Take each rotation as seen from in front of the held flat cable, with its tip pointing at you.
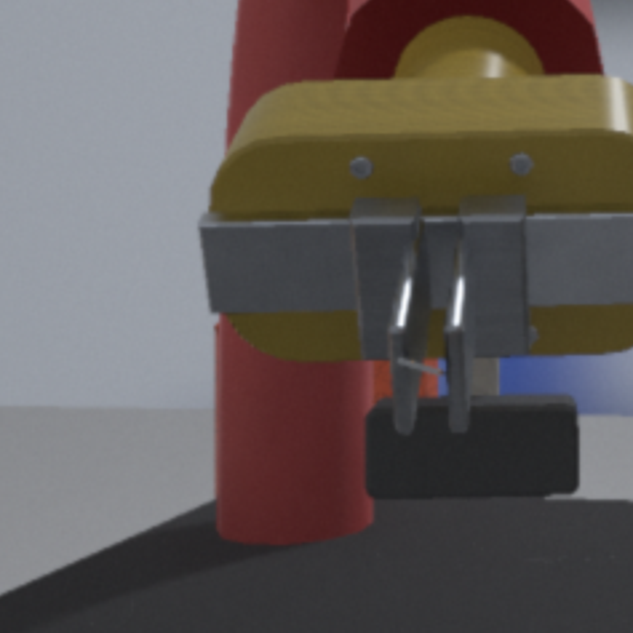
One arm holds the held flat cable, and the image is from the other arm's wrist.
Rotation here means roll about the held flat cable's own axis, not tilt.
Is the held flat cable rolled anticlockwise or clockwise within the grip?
Clockwise
